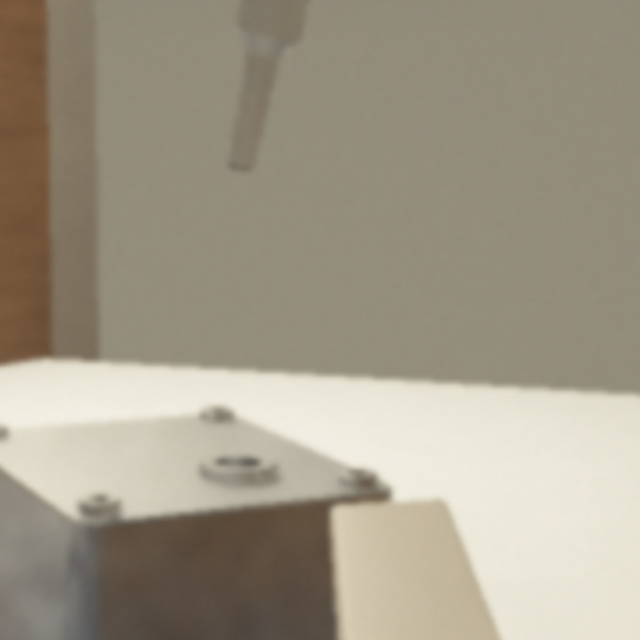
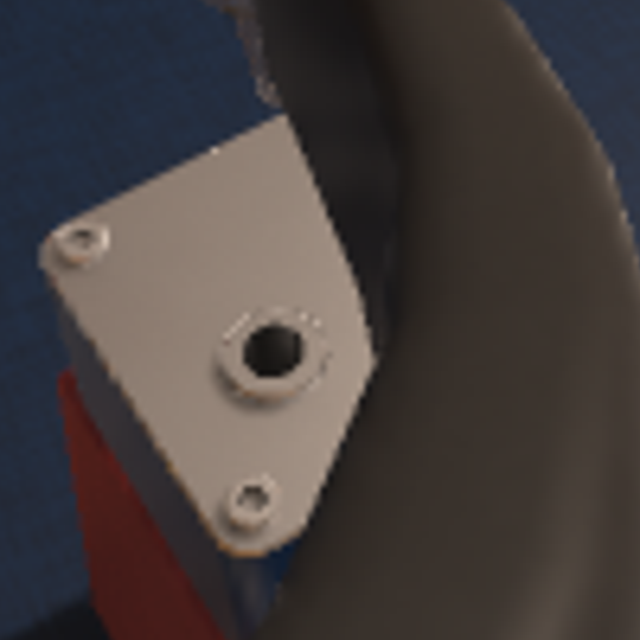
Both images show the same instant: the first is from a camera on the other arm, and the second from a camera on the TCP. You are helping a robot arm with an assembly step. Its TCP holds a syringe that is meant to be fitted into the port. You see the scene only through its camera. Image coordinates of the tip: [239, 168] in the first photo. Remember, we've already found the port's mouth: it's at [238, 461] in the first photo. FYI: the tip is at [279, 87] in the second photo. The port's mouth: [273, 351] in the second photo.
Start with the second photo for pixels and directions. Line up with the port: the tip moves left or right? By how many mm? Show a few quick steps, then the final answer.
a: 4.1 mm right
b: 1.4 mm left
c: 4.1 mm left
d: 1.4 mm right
Tip at [279, 87], port at [273, 351]
Gap along the axis ≈ 46.5 mm
Pushed straight in, it lands at [306, 338]
Its miss has a component of 34.4 px right
Scale that way ≈ 8.31 px/mm
Offset = 34.4 / 8.31 = 4.1 mm
So: c
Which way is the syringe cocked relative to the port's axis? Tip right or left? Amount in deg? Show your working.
Tip at [279, 87]
10 mm back along its center line: [266, 34]
If it were straight, that would be at [272, 20]
The difference has a component of 7.3 px left
At about 10.3 px/mm, that's 7.3 / 10.3 = 0.7 mm
Its rear end leans asin(0.7 / 10) = 4° that way, so its tip points right
So: 4° right
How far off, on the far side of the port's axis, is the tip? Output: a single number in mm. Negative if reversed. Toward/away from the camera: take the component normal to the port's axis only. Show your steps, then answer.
The second photo: tip at [279, 87], port at [273, 351]
The first photo: tip at [239, 168], port at [238, 461]
Let g be the gap along the axis, d the offset away from the second photo's camera, and s the offset to the right in the second photo
s ≈ 4.1 mm
In the second photo it looks 26.1 mm out along the axis: 0.54 g + 0.84 d - 0.02 s = 26.1
In the first photo it looks 46.1 mm out along the axis: 0.97 g - 0.01 d + 0.24 s = 46.1
Solving: g = 46.5 mm, d = 1.3 mm
So: 1.3
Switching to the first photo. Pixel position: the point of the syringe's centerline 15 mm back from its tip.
[258, 73]
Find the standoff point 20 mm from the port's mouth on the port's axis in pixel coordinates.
[242, 338]
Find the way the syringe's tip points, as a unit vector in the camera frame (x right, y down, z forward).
[-0.20, 0.95, 0.23]
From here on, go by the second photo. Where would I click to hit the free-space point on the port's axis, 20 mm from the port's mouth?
[260, 254]
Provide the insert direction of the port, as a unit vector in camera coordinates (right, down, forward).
[-0.03, 0.71, 0.70]
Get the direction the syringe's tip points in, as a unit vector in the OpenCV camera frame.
[0.00, 0.58, 0.82]
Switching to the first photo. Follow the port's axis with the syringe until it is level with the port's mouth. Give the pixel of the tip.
[230, 455]
